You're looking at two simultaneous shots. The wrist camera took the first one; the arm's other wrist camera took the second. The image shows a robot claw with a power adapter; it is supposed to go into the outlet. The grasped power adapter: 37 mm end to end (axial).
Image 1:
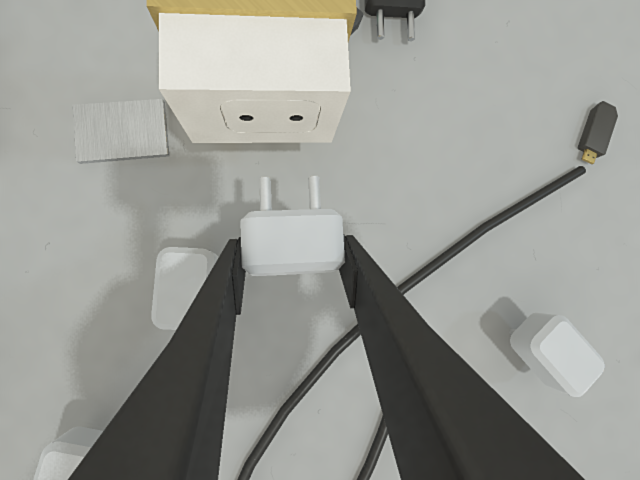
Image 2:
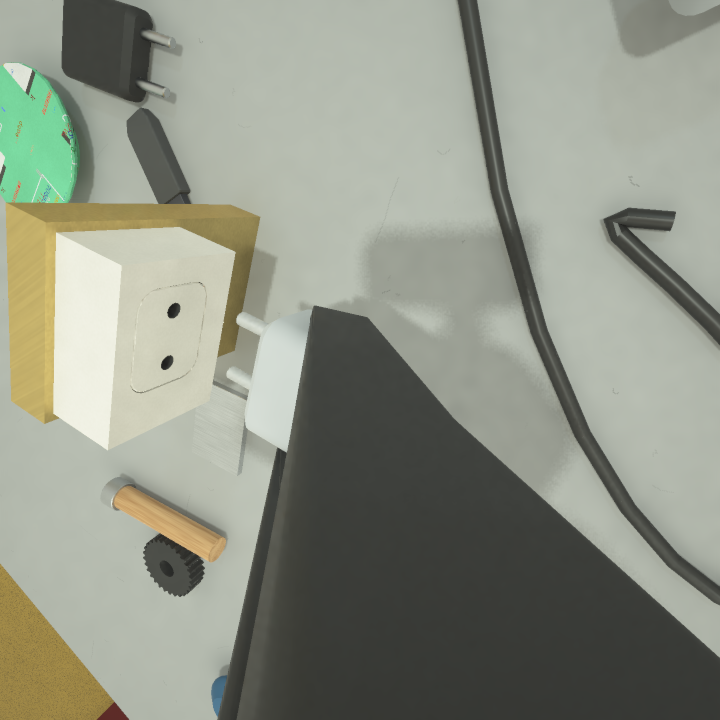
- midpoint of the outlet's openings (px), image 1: x=271, y=118
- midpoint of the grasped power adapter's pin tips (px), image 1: x=289, y=177
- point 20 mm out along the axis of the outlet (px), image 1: x=273, y=168
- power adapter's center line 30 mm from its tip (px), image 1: x=292, y=253
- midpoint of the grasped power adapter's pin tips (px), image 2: x=235, y=345
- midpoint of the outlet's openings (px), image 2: x=170, y=337
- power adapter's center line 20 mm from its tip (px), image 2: x=286, y=372
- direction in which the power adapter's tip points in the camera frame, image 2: [-0.85, -0.42, 0.33]
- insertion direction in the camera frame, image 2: [-0.86, -0.42, 0.30]
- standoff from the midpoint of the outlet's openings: 22.1 mm
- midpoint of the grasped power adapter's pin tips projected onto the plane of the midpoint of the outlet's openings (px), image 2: x=182, y=317
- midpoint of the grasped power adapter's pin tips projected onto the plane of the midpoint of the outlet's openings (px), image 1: x=287, y=122
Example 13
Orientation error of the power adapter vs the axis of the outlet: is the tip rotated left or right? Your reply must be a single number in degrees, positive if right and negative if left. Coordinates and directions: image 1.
0
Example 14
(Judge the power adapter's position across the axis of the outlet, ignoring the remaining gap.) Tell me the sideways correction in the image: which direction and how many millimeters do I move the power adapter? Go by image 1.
Left, 6.1 mm
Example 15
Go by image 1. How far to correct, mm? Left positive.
6.1 mm
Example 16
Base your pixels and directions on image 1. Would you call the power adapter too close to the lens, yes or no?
No
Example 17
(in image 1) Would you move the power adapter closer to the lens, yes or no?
Yes
